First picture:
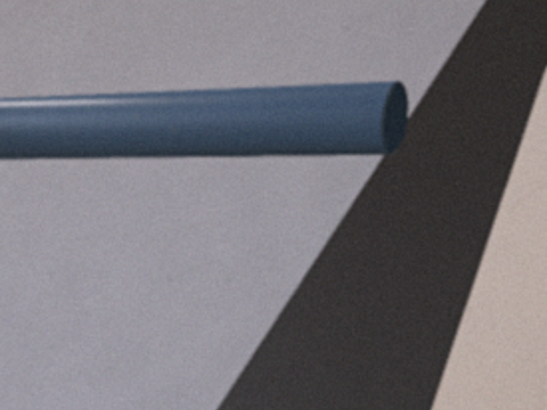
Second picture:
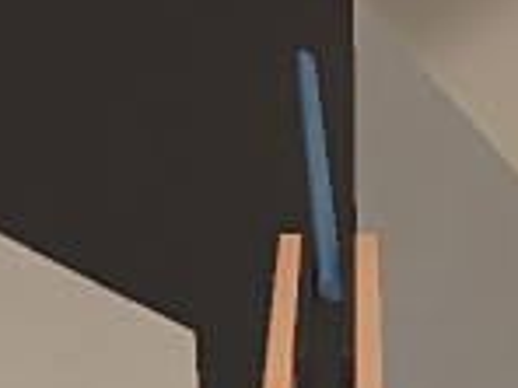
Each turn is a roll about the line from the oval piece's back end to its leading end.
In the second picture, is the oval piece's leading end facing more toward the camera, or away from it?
Away
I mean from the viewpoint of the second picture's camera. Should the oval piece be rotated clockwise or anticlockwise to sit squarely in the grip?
Clockwise
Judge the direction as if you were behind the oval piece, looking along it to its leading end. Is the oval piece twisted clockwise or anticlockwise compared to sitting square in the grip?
Anticlockwise
